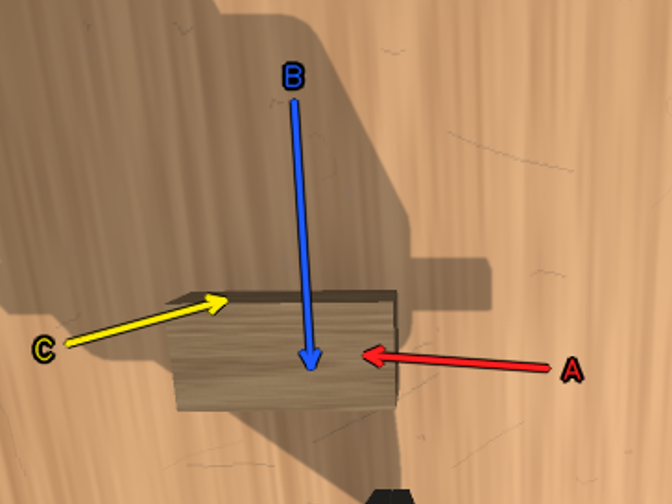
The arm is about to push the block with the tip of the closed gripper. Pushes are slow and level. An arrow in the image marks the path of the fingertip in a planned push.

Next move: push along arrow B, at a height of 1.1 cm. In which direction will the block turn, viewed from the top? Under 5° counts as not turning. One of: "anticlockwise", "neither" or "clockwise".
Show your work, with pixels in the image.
The push goes from [294, 101] to [311, 366].
In the image, it goes mostly down.
The center of mass is at [290, 348]. Projected to the push's height, it's at [286, 353].
The push's line passes right of the center of mass.
Pushing down, right of the center of mass, turns it clockwise.
Answer: clockwise
